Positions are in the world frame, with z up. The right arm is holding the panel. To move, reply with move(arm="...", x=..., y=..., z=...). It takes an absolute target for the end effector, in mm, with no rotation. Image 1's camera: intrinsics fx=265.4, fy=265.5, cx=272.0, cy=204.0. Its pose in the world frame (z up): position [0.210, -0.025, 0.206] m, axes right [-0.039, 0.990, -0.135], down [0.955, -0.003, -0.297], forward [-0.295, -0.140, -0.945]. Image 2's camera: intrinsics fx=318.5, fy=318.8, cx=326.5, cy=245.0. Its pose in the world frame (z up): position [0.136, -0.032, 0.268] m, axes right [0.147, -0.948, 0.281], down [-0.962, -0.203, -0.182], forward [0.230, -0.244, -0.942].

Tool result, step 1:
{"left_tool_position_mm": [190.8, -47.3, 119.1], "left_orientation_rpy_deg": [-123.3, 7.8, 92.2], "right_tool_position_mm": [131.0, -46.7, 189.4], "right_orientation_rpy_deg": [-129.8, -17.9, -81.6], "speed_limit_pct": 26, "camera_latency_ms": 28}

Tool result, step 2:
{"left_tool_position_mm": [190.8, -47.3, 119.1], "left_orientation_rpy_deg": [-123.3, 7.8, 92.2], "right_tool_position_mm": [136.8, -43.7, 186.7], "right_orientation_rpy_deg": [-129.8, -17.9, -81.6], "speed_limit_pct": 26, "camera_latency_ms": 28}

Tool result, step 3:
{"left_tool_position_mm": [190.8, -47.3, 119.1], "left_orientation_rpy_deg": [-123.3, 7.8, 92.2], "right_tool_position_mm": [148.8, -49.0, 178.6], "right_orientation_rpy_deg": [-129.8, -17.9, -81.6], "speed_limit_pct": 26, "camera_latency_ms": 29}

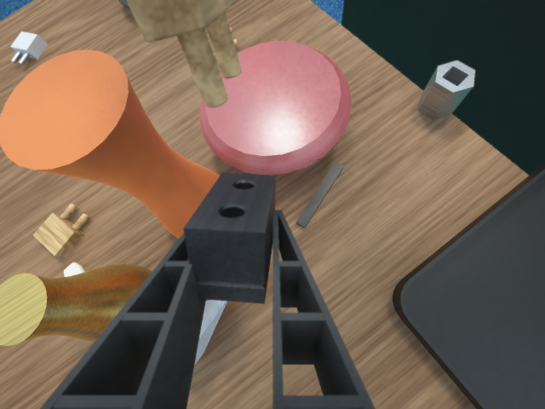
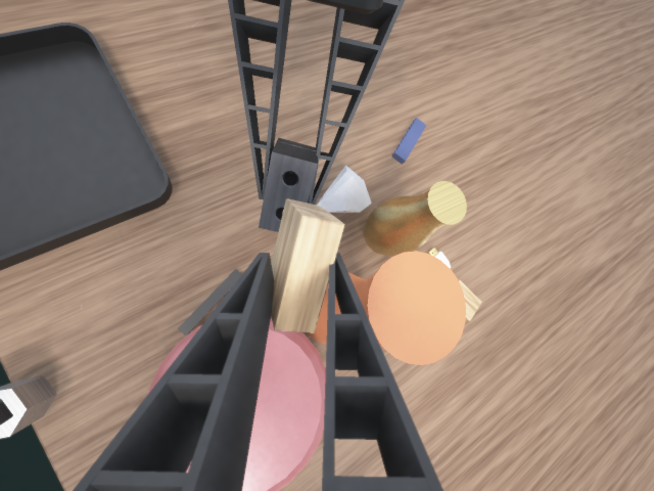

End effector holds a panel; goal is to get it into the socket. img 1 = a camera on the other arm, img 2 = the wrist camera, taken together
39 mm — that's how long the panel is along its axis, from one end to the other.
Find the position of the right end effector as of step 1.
[131.0, -46.7, 189.4]
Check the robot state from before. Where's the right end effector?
[148.8, -49.0, 178.6]
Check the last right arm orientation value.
[-129.8, -17.9, -81.6]
